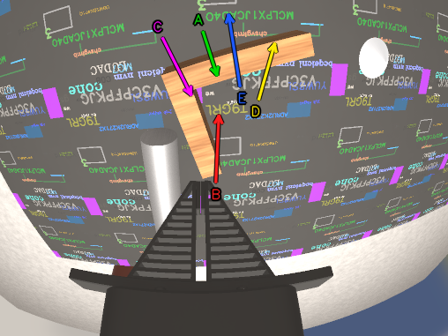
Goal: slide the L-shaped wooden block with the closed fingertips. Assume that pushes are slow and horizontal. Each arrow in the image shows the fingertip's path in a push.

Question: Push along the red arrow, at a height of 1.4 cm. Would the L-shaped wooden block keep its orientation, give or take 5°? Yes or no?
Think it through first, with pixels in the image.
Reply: The push goes from (215, 182) to (218, 115).
In the image, it goes mostly up.
The center of mass is at (220, 90).
The push's line passes through the center of mass.
Pushing up, through the center of mass, slides it with almost no turn.
Answer: Yes
